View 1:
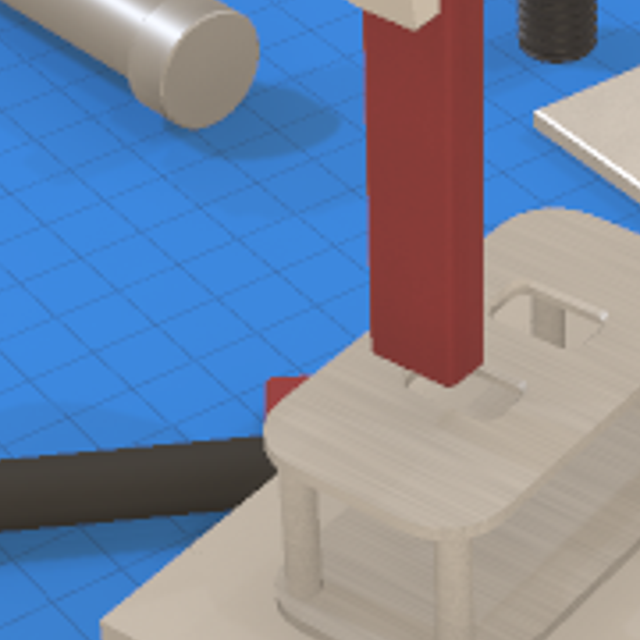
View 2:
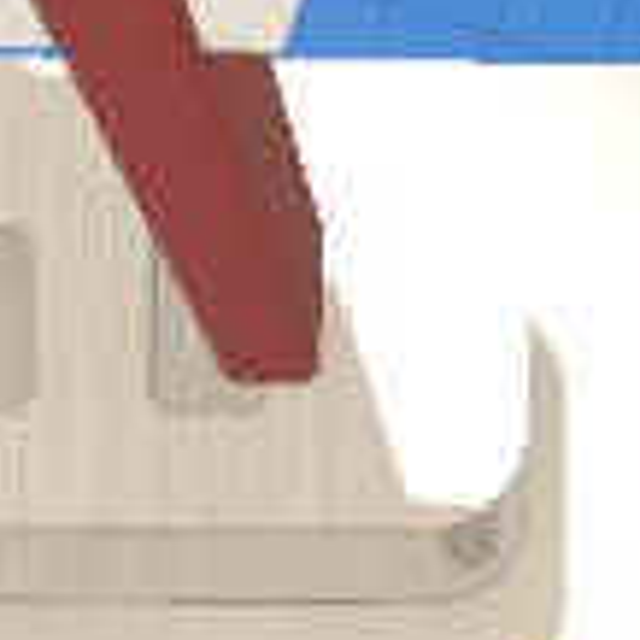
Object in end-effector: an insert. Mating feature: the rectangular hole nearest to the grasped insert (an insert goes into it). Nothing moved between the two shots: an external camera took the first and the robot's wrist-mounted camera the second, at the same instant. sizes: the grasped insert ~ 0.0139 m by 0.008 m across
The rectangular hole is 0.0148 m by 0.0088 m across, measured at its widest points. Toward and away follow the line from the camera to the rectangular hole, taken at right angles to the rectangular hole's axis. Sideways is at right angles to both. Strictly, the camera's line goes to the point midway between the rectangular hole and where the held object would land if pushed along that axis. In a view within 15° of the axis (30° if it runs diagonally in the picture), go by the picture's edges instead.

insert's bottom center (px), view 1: [427, 360]
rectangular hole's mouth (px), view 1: [463, 383]
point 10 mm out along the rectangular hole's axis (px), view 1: [462, 323]
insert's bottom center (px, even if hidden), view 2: [272, 297]
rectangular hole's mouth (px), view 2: [205, 314]
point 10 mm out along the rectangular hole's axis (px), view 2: [187, 271]
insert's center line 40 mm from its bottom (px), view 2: [183, 76]
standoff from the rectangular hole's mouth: 7 mm
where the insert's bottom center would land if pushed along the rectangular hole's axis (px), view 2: [282, 328]
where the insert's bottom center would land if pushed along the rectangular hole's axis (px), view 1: [428, 404]
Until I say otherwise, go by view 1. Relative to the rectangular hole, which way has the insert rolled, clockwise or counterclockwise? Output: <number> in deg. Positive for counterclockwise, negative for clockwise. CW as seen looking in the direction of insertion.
-1
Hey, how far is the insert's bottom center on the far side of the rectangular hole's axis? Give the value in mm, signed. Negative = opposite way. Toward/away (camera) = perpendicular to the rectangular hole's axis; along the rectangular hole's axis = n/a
-4
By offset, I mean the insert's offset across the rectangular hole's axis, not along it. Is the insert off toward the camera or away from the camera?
toward the camera
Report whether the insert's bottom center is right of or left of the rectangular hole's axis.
left
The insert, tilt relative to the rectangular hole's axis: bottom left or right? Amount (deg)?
left, 1°
